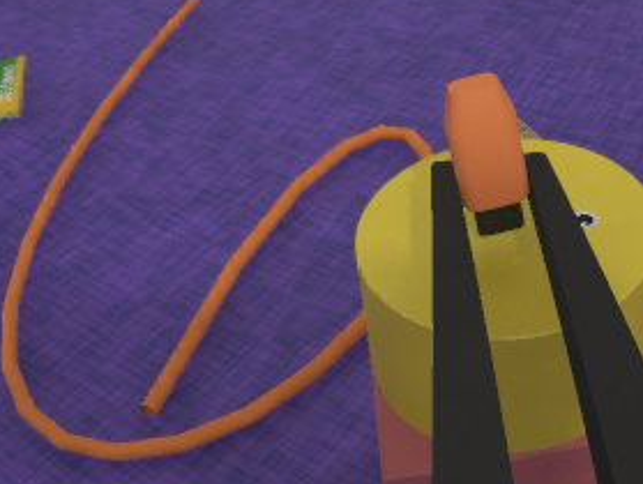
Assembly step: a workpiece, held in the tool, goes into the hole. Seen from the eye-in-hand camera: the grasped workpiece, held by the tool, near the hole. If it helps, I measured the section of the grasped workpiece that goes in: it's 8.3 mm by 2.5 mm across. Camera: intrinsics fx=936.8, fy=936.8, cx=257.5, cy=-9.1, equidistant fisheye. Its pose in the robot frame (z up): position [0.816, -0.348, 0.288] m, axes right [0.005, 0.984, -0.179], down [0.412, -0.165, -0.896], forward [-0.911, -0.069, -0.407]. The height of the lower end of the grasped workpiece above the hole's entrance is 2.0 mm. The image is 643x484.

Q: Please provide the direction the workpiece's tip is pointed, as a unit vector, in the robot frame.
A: [0.12, 0.10, -0.99]
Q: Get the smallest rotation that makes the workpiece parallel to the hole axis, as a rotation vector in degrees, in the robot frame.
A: [-6, 7, 0]
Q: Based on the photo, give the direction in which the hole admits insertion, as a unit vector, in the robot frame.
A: [0.00, 0.00, -1.00]
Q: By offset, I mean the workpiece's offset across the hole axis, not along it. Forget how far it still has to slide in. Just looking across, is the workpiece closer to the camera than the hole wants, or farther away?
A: closer
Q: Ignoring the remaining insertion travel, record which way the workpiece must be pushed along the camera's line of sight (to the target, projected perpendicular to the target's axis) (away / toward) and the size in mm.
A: Away, 3 mm
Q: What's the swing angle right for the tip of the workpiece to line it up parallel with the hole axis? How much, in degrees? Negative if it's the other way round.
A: -7
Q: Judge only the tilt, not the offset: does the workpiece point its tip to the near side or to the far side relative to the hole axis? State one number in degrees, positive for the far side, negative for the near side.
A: -5
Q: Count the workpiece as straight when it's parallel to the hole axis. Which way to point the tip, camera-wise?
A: Away from the camera.
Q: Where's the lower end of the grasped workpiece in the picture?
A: (501, 229)
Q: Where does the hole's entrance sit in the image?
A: (568, 223)
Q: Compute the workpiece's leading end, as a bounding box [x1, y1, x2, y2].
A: [478, 221, 525, 237]
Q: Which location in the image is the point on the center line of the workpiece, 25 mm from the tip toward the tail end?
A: (476, 103)
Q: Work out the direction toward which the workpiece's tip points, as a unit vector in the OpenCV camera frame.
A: [0.27, 0.92, 0.29]
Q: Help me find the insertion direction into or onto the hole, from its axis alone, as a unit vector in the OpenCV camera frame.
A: [0.18, 0.90, 0.41]
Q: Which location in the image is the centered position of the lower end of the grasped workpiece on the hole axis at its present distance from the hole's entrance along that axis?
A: (568, 214)
